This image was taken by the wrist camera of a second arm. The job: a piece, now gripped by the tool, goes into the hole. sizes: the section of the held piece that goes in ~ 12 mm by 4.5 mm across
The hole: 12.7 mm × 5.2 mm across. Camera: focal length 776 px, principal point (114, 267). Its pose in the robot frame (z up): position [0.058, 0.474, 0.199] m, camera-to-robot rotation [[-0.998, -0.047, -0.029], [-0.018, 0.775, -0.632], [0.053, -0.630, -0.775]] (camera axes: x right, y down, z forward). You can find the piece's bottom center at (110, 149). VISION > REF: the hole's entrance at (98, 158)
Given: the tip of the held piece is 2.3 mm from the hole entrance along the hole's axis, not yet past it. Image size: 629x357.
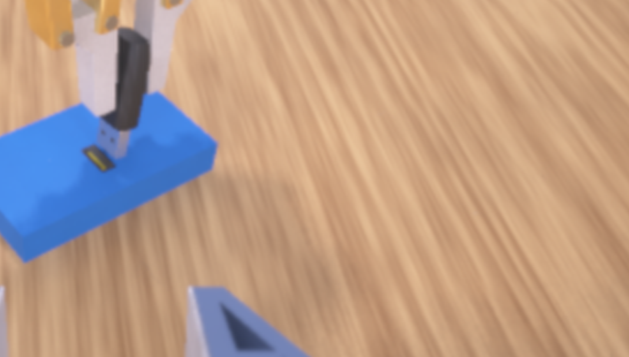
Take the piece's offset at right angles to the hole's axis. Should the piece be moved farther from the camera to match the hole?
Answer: No
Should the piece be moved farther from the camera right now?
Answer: No
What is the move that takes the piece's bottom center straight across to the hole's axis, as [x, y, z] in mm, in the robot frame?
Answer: [4.0, 2.4, 0.0]
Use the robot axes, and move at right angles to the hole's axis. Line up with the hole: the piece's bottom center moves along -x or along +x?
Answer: +x
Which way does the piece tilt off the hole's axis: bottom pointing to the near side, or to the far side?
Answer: near side
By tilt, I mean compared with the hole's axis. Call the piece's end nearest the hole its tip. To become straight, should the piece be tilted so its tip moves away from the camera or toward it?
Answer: It should be tilted so its tip moves away from the camera.
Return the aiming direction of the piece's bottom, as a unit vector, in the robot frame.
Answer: [0.10, 0.19, -0.98]
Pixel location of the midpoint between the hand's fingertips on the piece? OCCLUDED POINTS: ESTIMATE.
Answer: (122, 93)
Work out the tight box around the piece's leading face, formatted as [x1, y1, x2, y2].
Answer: [95, 139, 125, 159]
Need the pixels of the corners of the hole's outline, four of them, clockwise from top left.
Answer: (82, 150), (94, 144), (115, 165), (102, 171)
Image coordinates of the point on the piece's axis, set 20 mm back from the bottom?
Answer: (119, 98)
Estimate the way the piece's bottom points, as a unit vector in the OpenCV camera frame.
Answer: [-0.16, 0.75, 0.64]
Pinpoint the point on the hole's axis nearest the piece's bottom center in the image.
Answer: (98, 153)
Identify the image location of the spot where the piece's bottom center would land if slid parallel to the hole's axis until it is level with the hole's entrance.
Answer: (110, 154)
